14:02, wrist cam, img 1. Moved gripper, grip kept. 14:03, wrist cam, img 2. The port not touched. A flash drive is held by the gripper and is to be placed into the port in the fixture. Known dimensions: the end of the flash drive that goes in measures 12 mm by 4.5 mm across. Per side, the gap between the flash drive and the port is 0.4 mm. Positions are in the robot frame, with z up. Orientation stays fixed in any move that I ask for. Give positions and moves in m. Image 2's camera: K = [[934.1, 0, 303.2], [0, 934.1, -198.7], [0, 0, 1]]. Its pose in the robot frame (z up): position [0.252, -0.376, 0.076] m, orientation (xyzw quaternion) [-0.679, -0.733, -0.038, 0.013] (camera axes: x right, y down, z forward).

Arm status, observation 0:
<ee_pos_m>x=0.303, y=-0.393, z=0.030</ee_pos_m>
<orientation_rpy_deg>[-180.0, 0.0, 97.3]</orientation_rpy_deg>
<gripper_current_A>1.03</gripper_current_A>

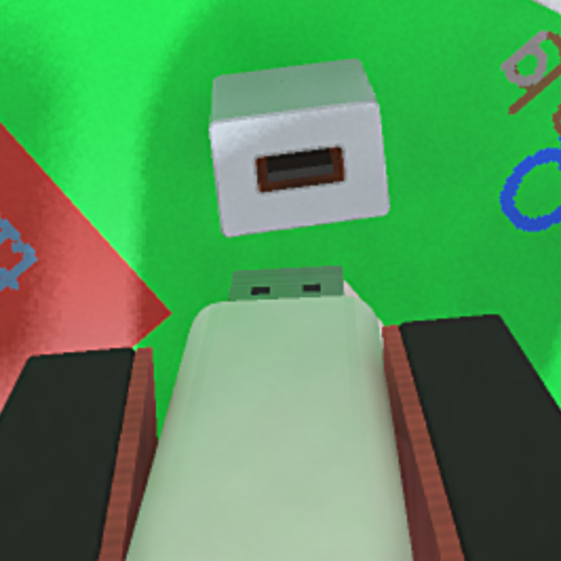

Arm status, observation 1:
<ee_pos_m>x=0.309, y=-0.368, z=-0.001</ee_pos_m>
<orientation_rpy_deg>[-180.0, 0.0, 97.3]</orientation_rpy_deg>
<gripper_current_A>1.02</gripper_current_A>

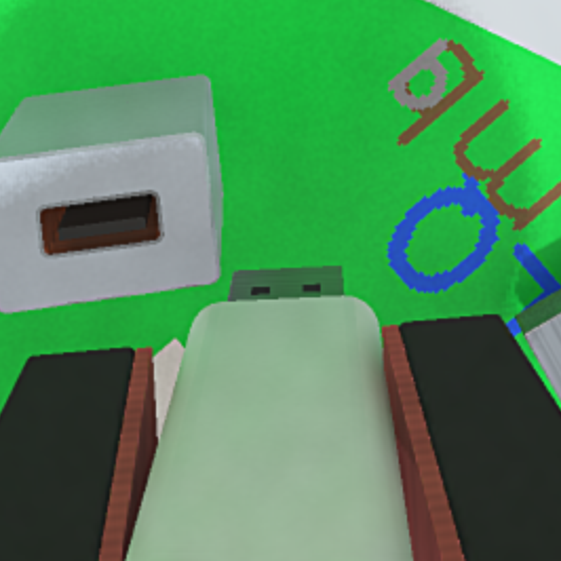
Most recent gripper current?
1.02 A
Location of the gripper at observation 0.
x=0.303, y=-0.393, z=0.030
